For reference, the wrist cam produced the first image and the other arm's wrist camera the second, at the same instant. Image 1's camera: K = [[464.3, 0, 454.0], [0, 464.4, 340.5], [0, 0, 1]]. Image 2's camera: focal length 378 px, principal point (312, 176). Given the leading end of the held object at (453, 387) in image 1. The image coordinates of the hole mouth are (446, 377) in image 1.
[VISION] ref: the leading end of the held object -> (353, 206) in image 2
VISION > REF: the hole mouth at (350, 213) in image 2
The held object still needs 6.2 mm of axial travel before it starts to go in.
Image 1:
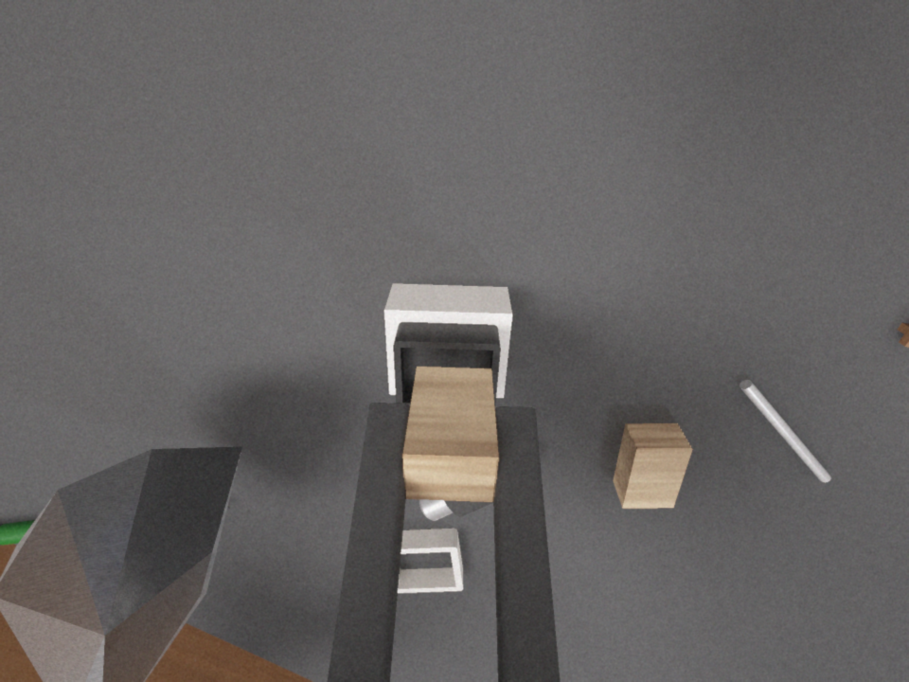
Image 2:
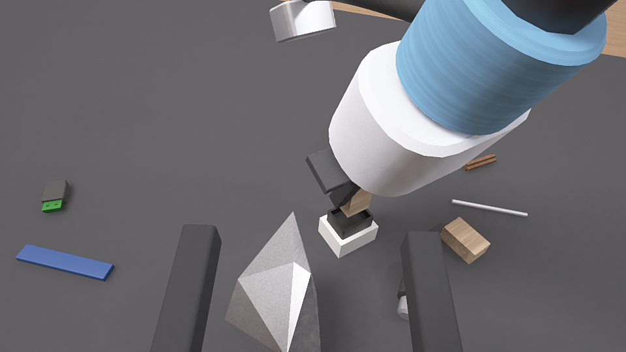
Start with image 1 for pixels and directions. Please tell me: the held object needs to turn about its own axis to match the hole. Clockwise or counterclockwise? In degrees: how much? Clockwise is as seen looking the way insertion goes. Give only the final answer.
0°
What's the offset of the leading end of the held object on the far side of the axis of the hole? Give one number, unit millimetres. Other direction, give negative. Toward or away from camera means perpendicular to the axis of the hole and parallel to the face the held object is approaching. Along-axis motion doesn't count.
-1
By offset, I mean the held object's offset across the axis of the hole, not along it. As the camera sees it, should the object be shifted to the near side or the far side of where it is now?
the far side
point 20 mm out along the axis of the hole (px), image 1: (443, 425)
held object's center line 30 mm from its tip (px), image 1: (450, 471)
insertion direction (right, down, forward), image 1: [0.02, -0.53, 0.85]
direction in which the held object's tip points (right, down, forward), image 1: [0.02, -0.53, 0.85]
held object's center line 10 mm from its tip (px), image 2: (354, 198)
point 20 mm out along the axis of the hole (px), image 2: (354, 197)
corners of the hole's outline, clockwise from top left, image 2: (330, 211), (356, 199), (371, 216), (344, 229)
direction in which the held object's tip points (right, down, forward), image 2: [-0.05, 0.69, 0.72]
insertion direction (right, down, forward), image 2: [-0.05, 0.69, 0.72]
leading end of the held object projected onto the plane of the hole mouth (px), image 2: (352, 211)
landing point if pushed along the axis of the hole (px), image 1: (453, 374)
